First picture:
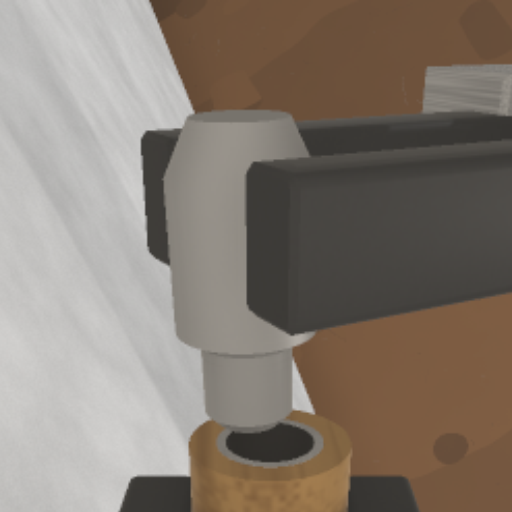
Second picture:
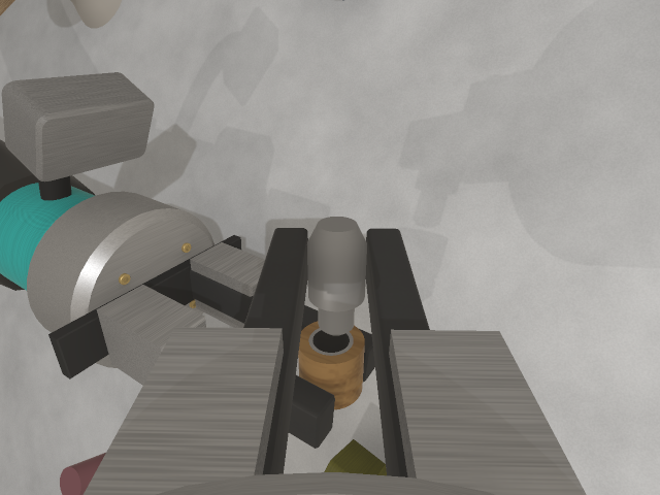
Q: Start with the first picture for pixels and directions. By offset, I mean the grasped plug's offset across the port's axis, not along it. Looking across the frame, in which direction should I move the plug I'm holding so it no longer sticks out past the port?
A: To the right.
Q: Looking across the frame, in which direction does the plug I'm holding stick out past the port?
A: To the left.
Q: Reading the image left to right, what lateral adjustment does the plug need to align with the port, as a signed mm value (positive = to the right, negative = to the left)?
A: +3.1 mm
